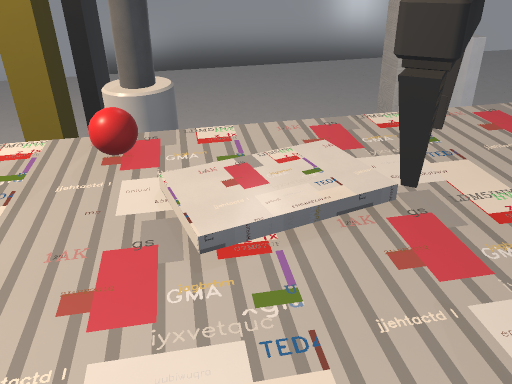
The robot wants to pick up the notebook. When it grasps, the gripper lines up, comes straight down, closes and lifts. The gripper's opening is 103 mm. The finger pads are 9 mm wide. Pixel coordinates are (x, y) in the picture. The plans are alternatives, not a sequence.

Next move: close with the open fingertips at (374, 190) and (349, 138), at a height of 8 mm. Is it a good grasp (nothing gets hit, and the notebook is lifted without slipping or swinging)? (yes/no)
no

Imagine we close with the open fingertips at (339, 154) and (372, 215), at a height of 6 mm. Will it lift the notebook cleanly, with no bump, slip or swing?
No.
